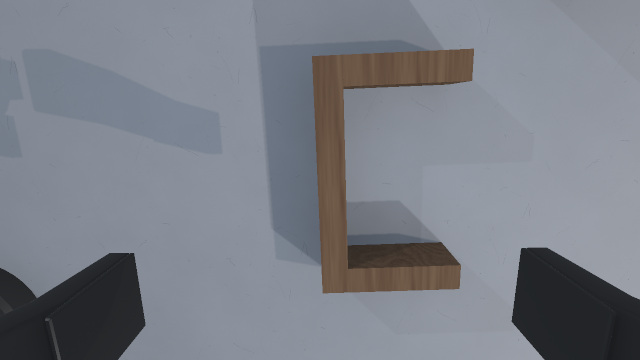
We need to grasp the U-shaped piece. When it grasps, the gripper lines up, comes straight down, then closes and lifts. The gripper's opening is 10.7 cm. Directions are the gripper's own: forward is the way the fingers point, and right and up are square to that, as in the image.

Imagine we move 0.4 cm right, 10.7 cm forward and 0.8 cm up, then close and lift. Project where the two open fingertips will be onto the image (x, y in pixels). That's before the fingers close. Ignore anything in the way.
(242, 178) and (421, 175)

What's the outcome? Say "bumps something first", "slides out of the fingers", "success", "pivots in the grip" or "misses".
success

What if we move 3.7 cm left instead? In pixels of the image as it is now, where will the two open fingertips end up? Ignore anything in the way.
(14, 291) and (384, 287)

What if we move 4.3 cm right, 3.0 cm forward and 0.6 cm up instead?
(298, 228) and (590, 224)

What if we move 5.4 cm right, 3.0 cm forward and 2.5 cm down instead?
(329, 302) and (604, 300)

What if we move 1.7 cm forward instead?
(168, 261) and (486, 257)
